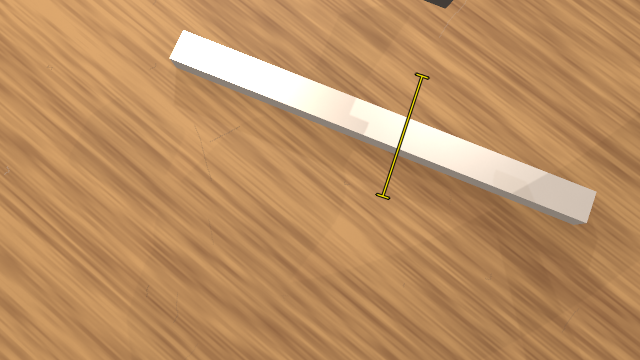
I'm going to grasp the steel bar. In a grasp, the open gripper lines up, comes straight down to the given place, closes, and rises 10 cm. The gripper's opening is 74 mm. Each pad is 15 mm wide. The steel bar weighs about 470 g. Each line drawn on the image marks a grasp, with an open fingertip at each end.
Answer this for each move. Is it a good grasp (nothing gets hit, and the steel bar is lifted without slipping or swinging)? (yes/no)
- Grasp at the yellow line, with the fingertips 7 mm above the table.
yes
